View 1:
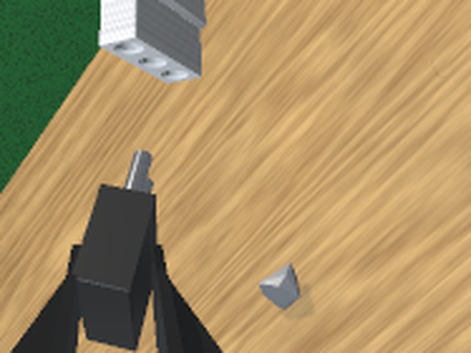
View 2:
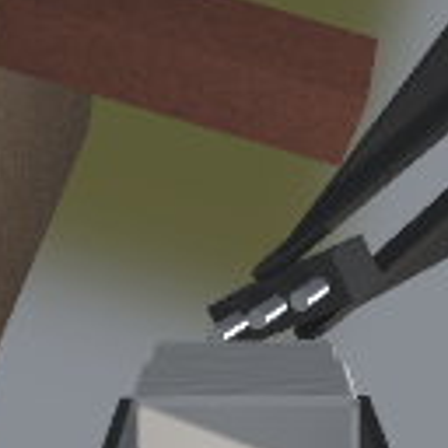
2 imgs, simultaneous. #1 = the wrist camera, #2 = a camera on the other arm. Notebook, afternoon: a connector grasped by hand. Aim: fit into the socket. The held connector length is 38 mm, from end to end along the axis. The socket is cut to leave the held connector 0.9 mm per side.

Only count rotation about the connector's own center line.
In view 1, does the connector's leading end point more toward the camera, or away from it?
away
